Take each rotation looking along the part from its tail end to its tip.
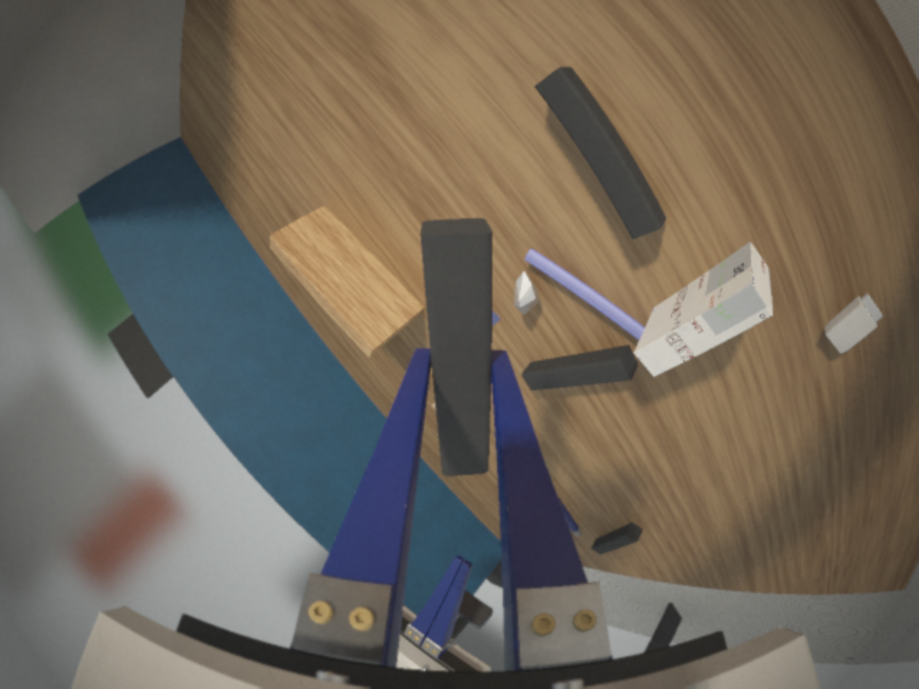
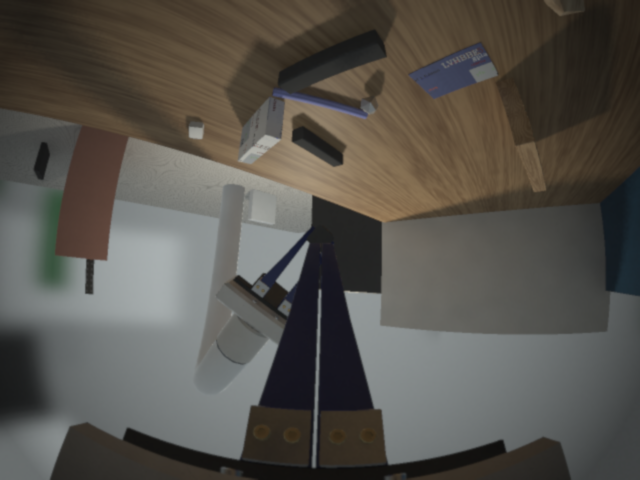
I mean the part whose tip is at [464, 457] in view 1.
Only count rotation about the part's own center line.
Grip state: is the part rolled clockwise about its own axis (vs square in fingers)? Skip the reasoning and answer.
no
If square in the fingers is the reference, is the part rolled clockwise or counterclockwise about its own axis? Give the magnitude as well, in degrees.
5° counterclockwise
